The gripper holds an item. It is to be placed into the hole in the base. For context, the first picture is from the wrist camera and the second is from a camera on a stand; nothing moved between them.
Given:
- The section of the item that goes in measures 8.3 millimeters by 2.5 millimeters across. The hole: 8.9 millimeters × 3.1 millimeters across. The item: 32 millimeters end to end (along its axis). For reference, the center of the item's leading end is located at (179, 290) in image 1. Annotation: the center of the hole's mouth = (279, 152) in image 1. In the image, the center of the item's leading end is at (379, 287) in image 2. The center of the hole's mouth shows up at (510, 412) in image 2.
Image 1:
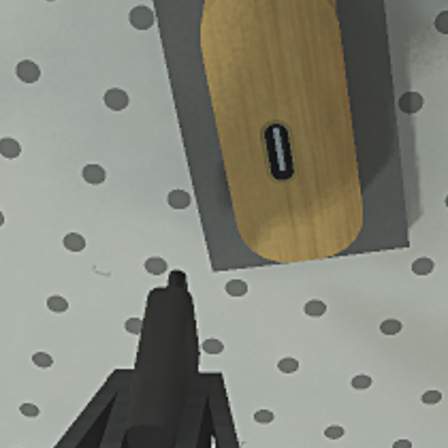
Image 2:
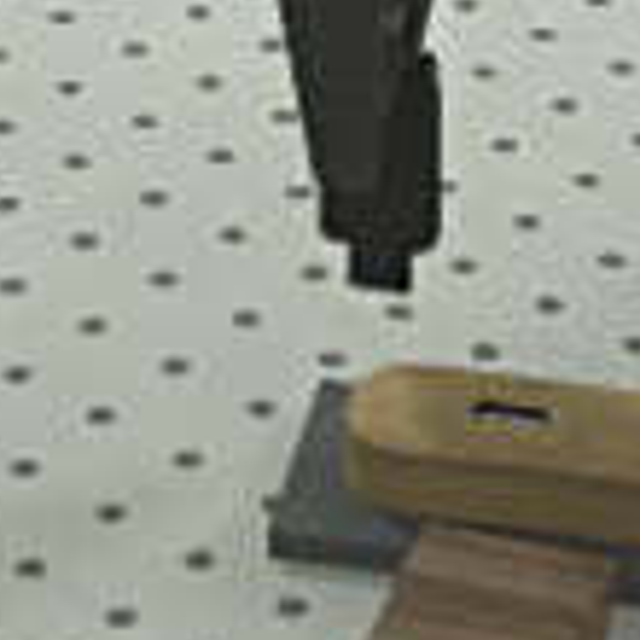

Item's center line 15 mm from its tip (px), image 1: (168, 364)
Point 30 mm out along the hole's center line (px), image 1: (282, 293)
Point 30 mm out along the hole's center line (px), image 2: (522, 194)
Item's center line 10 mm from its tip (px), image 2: (379, 215)
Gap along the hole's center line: 3 mm
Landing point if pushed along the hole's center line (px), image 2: (378, 310)
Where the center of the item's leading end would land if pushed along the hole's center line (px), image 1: (181, 276)

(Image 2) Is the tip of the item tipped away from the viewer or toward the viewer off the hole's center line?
Toward

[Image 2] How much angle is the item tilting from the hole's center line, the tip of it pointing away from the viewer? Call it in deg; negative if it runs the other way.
-2.6

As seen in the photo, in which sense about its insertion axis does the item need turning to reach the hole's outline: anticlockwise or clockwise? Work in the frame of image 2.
anticlockwise

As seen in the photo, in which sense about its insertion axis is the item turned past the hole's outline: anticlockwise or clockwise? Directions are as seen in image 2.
clockwise

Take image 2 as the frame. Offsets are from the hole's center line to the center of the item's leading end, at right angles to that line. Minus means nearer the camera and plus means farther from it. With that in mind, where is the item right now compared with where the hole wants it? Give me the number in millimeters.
+20 mm

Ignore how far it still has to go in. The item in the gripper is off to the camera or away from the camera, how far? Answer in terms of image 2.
Away from the camera, 20 mm.

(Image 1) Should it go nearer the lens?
Yes

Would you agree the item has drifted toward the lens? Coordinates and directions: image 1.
No
